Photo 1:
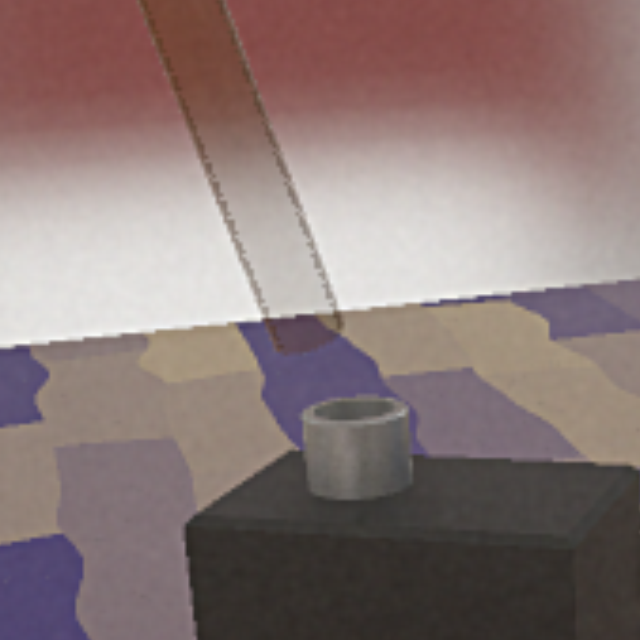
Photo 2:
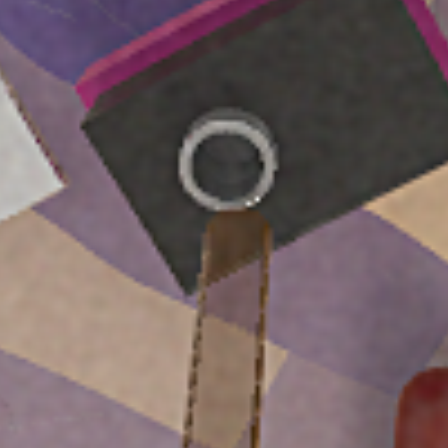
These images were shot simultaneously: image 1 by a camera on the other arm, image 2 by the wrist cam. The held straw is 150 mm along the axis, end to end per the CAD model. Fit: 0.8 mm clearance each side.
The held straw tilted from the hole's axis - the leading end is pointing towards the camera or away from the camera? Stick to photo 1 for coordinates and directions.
Away
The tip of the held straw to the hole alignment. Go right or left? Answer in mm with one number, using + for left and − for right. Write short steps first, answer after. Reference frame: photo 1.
Leading end at (310,336), hole at (354,409)
Gap along the axis ≈ 12.6 mm
Pushed straight in, it lands at (317,424)
Its miss has a component of 37.9 px left
Scale that way ≈ 7.01 px/mm
Offset = 37.9 / 7.01 = 5.4 mm
Answer: -5.4
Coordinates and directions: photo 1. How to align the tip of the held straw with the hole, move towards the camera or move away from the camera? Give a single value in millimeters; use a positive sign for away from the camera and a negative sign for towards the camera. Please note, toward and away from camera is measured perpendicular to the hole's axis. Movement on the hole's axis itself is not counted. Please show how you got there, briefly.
Photo 1: leading end at (310,336), hole at (354,409)
Photo 2: leading end at (238,233), hole at (226,166)
Let g be the gap along the axis, d the offset away from photo 1's camera, and s the offset to the right in photo 1
s ≈ -5.4 mm
In photo 1 it looks 10.5 mm out along the axis: 0.97 g + 0.25 d = 10.5
In photo 2 it looks 3.6 mm across the axis (right is positive): -0.89 d + 0.45 s = 3.6
Solving: g = 12.6 mm, d = -6.8 mm
Answer: 6.8
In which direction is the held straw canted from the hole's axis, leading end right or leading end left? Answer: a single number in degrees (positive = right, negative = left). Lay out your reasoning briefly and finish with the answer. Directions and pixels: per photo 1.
Leading end at (310,336)
30 mm back along its center line: (232,132)
If it were straight, that would be at (290,113)
The difference has a component of 59.1 px left
At about 7.63 px/mm, that's 59.1 / 7.63 = 7.7 mm
Its tail end leans asin(7.7 / 30) = 15° that way, so its leading end points right
Answer: 15
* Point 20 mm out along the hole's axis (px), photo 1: (343,270)
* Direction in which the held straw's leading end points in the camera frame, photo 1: [0.30, 0.80, 0.53]
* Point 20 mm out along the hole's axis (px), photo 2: (222,193)
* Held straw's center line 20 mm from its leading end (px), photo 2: (232,304)
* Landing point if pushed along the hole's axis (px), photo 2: (240,215)
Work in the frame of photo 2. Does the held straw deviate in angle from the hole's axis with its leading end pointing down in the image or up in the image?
Up
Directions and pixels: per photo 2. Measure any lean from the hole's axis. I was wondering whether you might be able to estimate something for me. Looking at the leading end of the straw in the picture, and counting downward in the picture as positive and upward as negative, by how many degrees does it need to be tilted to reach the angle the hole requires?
+18°
